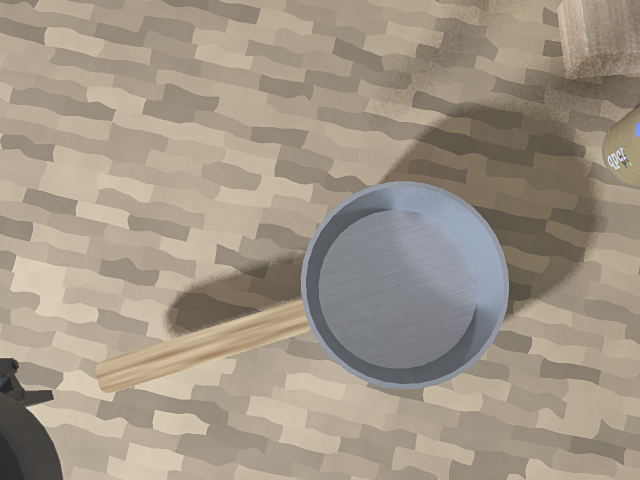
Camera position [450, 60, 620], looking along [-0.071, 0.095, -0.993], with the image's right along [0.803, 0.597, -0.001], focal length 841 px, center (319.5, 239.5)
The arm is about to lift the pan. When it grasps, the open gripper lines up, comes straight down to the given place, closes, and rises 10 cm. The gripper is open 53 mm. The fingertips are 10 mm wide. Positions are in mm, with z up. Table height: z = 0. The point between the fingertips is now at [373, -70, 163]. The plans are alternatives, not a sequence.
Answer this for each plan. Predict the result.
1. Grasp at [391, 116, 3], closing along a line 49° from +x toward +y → A finger hits the pan on the way in.
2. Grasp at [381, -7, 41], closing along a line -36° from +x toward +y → It swings in the fingers, since they grip too far from its center of mass.
